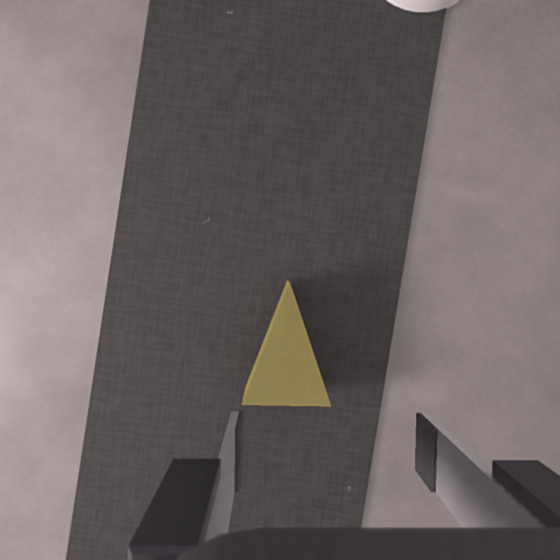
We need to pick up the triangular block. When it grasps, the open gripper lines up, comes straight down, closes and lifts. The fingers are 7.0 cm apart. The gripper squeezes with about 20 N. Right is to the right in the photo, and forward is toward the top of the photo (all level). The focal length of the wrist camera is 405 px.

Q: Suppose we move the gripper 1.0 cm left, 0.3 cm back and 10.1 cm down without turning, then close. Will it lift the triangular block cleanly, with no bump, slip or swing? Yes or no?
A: Yes

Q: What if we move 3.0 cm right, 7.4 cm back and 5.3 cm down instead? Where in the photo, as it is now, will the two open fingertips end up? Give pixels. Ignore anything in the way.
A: (305, 534) and (434, 534)

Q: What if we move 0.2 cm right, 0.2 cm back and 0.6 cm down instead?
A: (248, 438) and (414, 439)

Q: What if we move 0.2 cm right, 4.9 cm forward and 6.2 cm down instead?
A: (253, 305) and (378, 307)

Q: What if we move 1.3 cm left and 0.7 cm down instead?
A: (213, 432) and (378, 433)

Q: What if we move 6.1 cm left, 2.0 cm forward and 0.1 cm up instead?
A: (88, 393) and (265, 395)

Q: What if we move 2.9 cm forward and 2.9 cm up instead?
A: (236, 390) and (446, 392)

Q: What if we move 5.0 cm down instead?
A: (249, 400) and (381, 401)

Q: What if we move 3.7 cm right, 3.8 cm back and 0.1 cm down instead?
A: (333, 529) and (501, 530)
